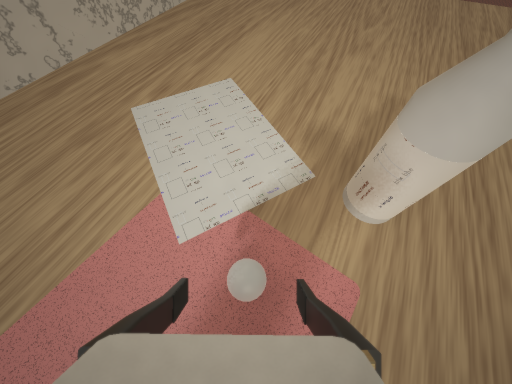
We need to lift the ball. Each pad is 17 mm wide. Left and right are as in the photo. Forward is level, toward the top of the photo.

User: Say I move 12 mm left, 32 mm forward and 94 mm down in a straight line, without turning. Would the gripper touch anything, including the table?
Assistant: Yes
